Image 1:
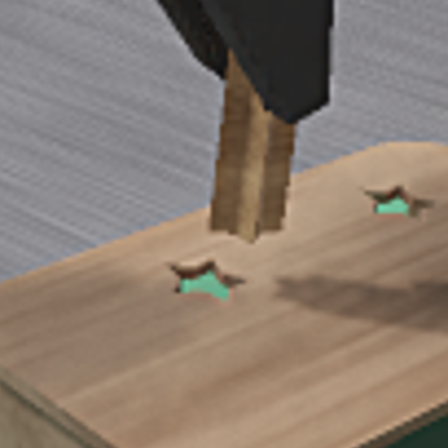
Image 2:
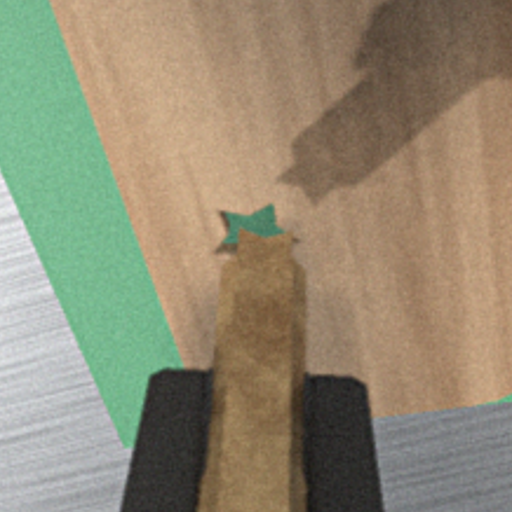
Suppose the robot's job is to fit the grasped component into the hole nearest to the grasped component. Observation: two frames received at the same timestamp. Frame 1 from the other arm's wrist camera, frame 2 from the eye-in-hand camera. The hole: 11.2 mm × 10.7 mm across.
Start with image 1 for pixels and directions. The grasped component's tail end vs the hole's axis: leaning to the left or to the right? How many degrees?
0°
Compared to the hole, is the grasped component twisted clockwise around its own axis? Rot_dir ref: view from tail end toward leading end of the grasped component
Yes
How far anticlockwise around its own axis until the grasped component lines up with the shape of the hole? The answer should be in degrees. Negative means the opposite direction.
14
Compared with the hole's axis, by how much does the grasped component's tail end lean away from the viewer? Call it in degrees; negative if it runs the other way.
0
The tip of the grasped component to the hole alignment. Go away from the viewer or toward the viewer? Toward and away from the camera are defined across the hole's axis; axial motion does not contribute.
Toward
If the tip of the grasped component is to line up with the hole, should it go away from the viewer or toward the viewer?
Toward
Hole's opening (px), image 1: (207, 278)
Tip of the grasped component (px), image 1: (241, 225)
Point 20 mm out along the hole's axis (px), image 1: (223, 145)
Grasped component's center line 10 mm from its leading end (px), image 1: (250, 158)
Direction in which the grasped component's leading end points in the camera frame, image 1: [-0.02, 0.91, 0.40]
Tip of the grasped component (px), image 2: (264, 257)
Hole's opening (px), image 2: (254, 236)
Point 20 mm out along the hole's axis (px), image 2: (248, 347)
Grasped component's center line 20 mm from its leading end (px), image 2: (258, 379)
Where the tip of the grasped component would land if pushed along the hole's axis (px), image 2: (266, 215)
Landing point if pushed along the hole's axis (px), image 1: (234, 279)
